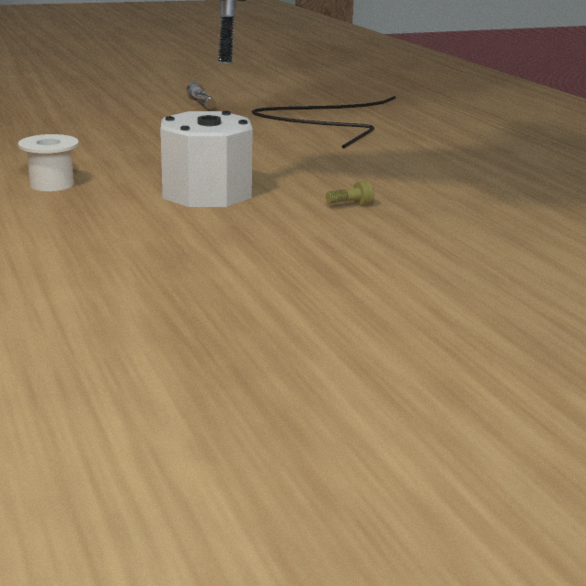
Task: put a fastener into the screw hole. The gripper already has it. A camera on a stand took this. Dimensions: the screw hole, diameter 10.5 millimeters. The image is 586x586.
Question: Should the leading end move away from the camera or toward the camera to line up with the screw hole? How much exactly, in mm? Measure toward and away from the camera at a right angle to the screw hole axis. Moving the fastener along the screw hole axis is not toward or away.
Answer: Unclear from this view: probably between 1.0 mm toward and 10.0 mm away. I'd look again from closer, or from another side.

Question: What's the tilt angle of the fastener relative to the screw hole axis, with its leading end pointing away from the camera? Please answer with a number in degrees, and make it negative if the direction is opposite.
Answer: -6
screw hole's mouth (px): (209, 118)
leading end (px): (225, 62)
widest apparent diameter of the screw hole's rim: 16 px
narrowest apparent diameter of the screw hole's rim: 4 px
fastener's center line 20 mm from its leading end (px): (226, 29)
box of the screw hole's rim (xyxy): [201, 116, 217, 120]
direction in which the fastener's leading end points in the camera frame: [-0.08, 0.95, 0.30]
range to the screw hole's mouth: 58.9 cm
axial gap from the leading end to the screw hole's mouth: 36.1 mm
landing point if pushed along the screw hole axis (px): (225, 119)
